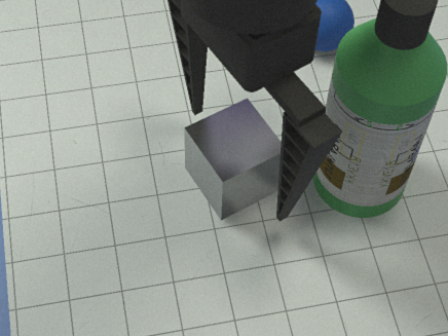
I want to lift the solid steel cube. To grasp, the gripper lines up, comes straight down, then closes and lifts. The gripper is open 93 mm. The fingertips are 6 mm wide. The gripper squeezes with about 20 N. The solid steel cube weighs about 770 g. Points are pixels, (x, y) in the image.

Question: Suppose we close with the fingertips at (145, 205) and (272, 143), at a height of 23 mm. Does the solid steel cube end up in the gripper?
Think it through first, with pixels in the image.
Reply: Way in: clear.
The fingers overlap it by 24 mm from their tips.
Width at the pads: 46 mm
Once gripped, the pads press on it head-on.
Weight: about 770 g
Center of mass: (234, 159), 1 mm horizontally from the middle of where it's gripped
The pads can hold that.
Answer: Yes
